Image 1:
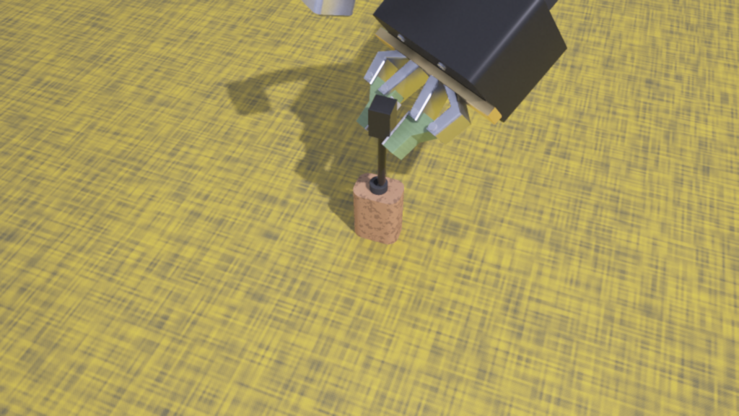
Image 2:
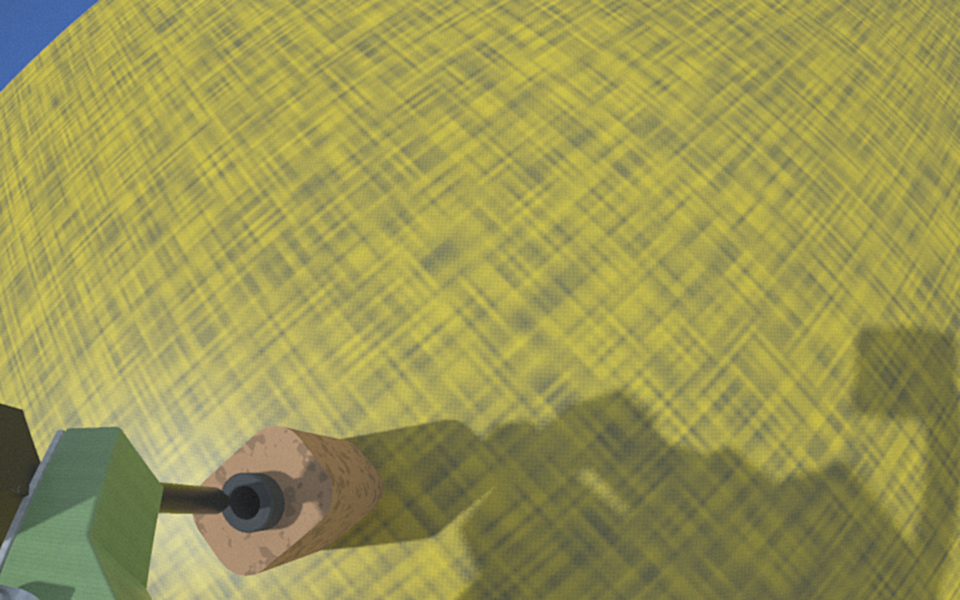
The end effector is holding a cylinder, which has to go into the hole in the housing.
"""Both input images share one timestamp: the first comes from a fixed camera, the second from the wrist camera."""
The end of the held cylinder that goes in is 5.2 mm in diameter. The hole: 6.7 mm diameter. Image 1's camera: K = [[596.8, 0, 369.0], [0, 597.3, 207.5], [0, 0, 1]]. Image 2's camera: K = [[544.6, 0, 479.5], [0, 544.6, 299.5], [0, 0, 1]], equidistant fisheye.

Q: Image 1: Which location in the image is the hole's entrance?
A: (378, 182)

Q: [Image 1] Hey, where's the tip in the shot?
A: (381, 184)

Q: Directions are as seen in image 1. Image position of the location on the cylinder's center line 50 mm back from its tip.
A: (382, 129)

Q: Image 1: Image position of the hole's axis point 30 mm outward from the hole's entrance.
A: (379, 147)

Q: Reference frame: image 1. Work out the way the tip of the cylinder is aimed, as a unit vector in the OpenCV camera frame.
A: [0.01, 0.59, 0.81]

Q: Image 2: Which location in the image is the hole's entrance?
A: (244, 502)

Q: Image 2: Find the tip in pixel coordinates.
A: (223, 501)

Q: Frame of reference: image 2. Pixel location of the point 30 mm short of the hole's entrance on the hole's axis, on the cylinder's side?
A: (150, 507)

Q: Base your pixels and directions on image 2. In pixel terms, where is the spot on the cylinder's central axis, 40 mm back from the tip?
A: (65, 488)

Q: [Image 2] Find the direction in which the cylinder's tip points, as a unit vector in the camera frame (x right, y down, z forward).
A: [0.13, 0.34, 0.93]

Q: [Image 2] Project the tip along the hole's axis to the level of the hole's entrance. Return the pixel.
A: (228, 500)

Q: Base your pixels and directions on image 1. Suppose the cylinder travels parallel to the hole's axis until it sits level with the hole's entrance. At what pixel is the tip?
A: (381, 185)

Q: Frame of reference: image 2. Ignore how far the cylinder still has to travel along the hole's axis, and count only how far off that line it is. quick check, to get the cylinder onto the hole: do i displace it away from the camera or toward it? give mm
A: toward the camera, 3.7 mm

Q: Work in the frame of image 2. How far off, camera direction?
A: 3.7 mm too far from the camera.

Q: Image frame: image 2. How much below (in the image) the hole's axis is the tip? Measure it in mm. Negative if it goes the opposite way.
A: -0.6

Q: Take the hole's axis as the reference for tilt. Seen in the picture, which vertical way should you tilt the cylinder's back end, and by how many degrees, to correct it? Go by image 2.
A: Down, 3°

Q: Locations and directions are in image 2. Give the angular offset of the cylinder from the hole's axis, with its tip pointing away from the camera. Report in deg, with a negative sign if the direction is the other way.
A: -4

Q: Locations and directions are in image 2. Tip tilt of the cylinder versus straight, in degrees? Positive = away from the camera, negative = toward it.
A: -4°
